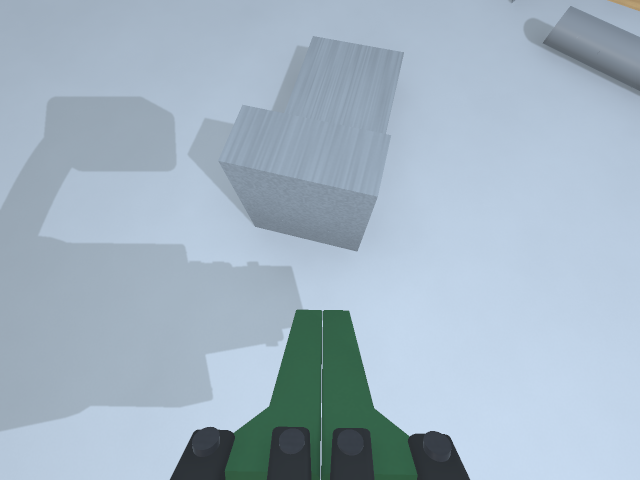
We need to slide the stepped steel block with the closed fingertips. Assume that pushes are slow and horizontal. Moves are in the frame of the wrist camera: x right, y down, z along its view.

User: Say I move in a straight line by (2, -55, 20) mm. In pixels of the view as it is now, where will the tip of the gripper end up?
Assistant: (326, 191)

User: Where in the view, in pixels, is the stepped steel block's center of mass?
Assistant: (326, 146)

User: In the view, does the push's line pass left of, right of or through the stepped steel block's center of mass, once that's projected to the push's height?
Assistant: Through it

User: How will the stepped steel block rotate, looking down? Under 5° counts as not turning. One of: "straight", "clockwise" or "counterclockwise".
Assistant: straight

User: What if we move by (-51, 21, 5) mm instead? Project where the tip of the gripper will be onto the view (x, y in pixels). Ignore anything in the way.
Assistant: (185, 391)

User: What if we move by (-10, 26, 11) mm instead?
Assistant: (297, 395)

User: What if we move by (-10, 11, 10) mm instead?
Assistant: (295, 358)

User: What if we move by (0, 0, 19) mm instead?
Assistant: (321, 323)
